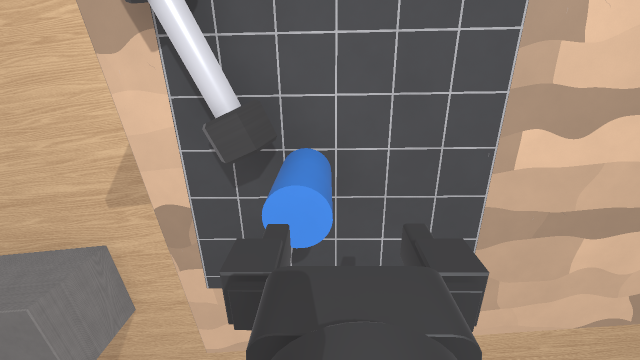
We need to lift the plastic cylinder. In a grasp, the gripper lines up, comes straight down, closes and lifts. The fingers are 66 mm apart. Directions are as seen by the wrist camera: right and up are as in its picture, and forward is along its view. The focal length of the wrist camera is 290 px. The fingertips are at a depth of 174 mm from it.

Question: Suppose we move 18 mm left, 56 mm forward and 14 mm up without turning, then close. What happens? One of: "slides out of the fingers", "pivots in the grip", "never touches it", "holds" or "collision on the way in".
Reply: collision on the way in

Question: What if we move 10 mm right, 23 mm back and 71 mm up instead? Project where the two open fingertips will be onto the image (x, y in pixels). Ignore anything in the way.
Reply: (306, 112) and (433, 110)

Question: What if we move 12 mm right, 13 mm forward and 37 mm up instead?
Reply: (311, 178) and (414, 177)

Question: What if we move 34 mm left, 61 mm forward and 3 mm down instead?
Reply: (256, 228) and (338, 228)

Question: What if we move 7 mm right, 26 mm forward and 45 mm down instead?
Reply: (304, 297) and (400, 298)

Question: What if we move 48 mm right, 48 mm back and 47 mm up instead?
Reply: (389, 155) and (544, 153)

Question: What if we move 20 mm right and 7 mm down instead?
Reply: (324, 251) and (435, 252)

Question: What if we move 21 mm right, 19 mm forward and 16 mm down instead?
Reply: (324, 258) and (424, 258)

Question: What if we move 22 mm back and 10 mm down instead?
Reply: (286, 268) and (412, 268)
